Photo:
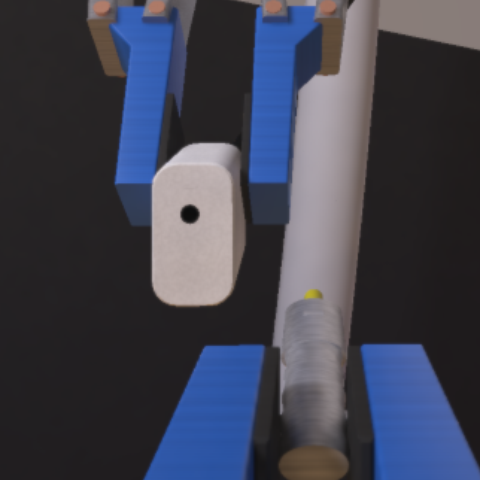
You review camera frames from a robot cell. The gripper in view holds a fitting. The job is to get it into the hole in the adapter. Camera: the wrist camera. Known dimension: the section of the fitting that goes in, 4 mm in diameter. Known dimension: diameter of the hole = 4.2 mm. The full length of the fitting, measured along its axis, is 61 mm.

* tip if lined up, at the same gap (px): [188, 216]
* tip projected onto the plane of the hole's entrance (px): [313, 292]
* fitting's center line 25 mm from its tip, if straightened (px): [315, 342]
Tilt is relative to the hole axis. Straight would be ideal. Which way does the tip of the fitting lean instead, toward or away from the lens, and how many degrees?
Toward the lens, 2°
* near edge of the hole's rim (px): [192, 204]
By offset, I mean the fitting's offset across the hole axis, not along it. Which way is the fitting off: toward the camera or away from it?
Away from the camera, 10.6 mm.
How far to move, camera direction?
10.6 mm toward the camera.
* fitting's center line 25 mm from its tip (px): [313, 347]
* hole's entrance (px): [189, 214]
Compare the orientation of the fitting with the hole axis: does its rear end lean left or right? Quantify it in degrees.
0°
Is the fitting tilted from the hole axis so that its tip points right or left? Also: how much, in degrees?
0°
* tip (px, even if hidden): [313, 296]
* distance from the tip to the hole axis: 31.7 mm
